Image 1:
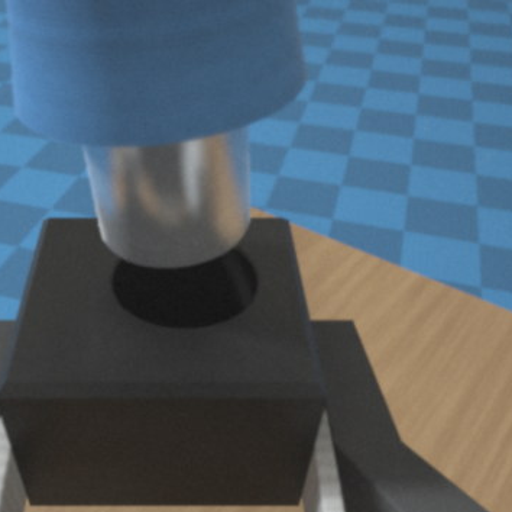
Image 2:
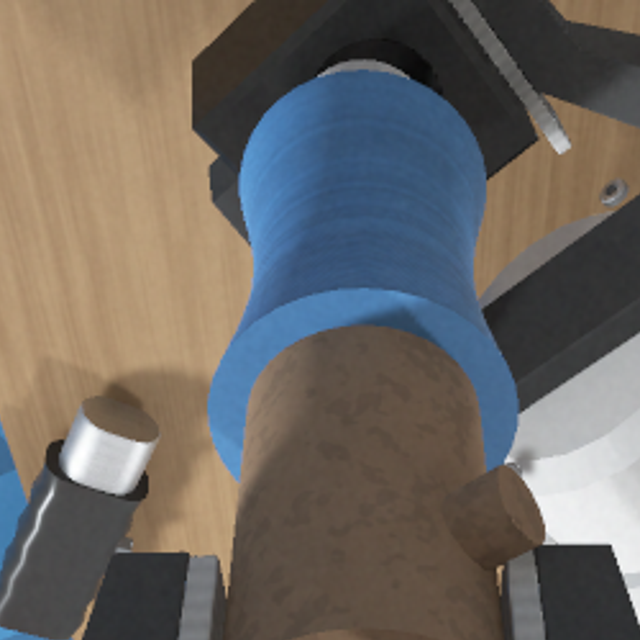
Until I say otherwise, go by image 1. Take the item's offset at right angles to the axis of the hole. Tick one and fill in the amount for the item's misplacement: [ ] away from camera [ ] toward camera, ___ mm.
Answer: Away from camera, 2 mm

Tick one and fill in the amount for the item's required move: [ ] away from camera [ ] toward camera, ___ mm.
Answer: Toward camera, 2 mm

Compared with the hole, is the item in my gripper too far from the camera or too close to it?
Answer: It's too far from the camera.

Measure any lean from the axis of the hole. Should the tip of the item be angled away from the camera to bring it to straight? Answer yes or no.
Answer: yes

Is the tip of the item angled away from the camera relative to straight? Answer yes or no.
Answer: no

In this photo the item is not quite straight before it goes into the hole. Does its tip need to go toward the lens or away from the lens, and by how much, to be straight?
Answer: Away from the lens, 3°

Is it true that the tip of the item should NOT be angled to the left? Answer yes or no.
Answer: no

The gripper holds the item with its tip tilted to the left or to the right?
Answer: The tip is tilted to the right.

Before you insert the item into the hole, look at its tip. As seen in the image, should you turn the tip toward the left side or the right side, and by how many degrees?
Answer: The left side, 5 degrees

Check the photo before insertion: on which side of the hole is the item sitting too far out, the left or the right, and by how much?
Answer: The left, 1 mm

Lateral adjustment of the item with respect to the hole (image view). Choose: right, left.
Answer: Right
